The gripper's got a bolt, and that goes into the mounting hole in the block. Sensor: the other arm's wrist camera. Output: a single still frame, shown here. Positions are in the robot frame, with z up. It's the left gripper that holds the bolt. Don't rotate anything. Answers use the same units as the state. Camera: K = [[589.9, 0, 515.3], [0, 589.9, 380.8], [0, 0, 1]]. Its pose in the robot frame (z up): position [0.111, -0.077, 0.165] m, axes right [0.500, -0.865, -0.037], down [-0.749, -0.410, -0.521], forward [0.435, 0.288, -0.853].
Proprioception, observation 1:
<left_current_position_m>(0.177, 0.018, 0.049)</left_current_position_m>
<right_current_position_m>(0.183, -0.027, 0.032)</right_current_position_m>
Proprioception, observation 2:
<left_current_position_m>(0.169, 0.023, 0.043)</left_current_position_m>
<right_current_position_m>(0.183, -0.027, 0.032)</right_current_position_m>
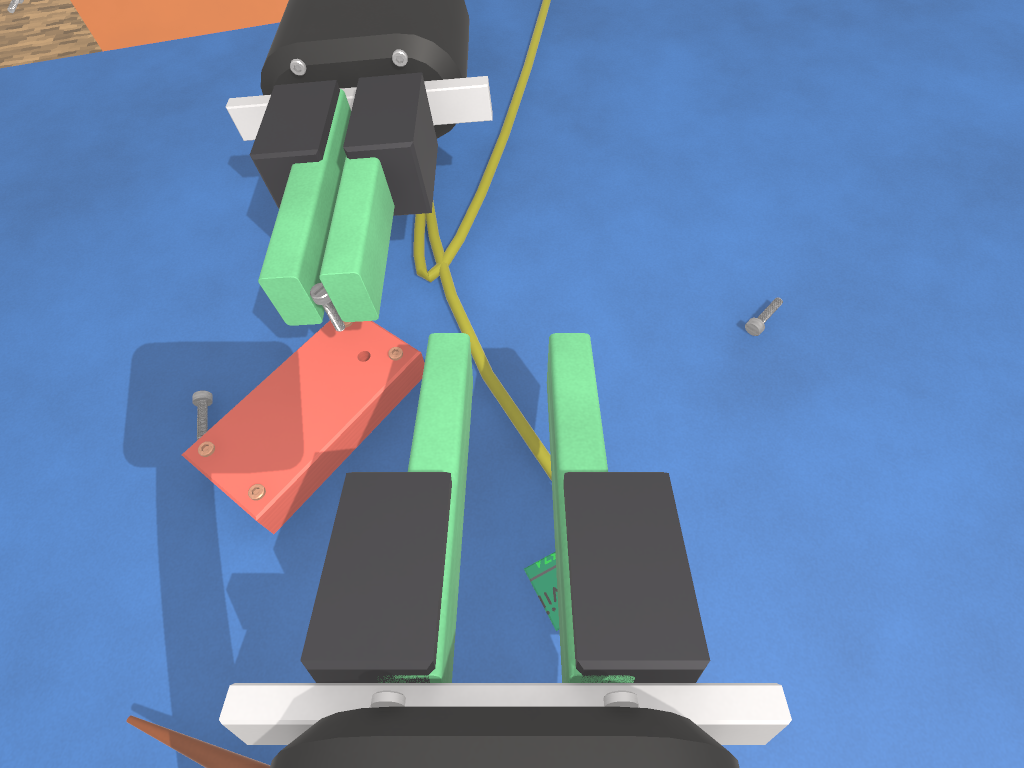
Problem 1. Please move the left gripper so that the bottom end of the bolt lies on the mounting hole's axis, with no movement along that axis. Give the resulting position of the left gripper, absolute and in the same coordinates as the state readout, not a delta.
(0.171, 0.021, 0.043)
